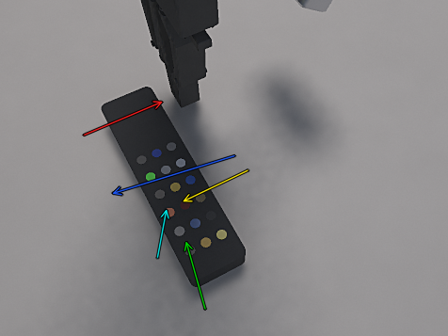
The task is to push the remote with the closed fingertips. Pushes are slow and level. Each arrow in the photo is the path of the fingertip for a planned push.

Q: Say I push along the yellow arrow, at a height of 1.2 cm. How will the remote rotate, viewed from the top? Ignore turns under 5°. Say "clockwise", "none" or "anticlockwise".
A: clockwise
